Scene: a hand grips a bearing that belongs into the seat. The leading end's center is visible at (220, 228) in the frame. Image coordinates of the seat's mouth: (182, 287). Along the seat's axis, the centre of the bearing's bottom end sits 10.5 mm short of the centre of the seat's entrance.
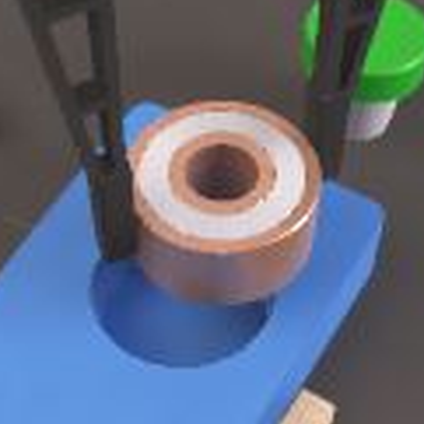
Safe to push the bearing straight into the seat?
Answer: Not yet. Move the bearing 9.8 mm left and 11.1 mm towards the camera. Then push it straight in.
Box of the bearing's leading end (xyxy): [129, 158, 312, 304]
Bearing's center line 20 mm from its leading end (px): (221, 179)
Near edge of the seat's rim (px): (182, 367)
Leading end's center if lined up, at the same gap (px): (181, 264)
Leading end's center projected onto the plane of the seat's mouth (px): (220, 251)
